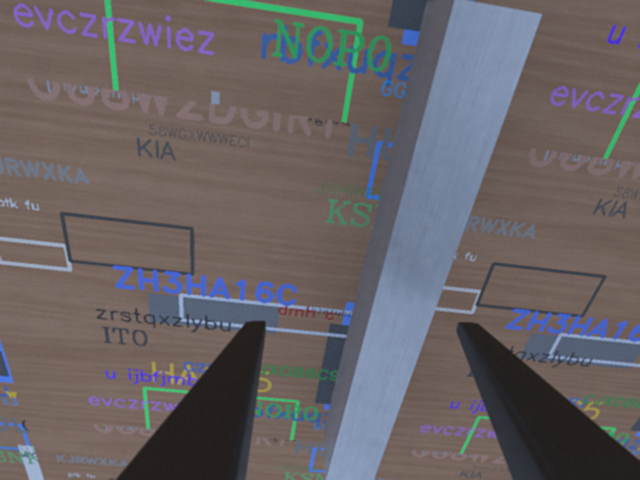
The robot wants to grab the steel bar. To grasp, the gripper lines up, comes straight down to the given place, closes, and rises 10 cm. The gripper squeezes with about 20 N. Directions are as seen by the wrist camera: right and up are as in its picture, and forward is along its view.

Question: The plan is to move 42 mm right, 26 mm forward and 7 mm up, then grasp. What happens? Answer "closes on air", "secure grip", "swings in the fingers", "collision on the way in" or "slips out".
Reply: collision on the way in

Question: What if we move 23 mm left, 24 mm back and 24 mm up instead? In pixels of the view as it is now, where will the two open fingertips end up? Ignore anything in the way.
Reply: [146, 240] and [389, 242]

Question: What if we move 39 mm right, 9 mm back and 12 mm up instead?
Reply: [412, 285] and [617, 286]
